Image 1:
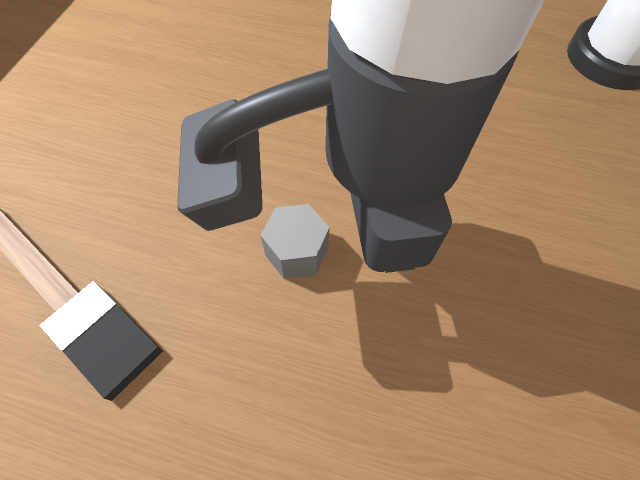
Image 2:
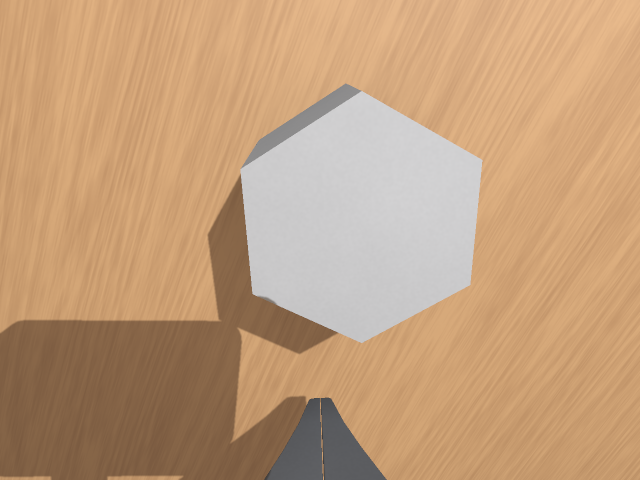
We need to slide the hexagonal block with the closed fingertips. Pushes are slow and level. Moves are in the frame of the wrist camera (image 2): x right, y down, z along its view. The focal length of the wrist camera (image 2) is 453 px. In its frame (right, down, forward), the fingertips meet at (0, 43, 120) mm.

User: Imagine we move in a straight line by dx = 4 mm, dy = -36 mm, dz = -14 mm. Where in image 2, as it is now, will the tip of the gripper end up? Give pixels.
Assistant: (339, 270)

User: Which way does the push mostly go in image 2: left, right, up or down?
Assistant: up

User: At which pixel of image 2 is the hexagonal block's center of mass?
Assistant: (353, 204)

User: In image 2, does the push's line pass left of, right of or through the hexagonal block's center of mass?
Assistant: Through it

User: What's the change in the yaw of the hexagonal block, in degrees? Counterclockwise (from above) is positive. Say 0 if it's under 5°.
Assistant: 0
